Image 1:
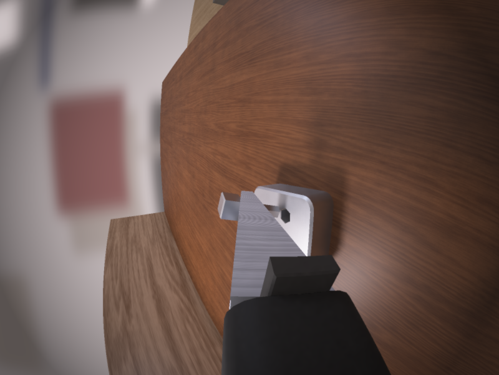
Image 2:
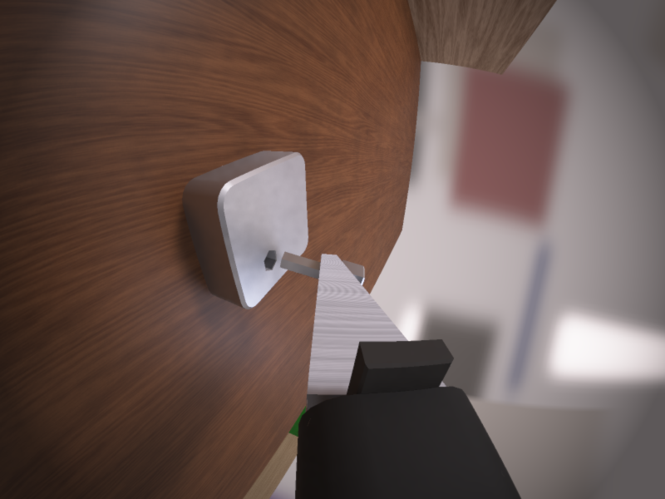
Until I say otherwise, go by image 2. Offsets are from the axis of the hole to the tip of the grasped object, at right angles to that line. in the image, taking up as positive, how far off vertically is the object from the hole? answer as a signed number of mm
+2 mm
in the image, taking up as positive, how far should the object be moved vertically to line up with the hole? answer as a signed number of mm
-2 mm
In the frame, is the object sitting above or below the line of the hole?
Above
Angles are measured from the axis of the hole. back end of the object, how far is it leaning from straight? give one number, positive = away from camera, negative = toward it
+19°
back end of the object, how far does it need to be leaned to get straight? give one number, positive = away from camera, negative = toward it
-19°
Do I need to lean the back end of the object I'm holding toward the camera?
Yes.
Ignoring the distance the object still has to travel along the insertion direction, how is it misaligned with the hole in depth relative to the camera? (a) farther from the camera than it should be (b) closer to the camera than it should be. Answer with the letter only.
a
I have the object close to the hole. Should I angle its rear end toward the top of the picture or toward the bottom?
Top
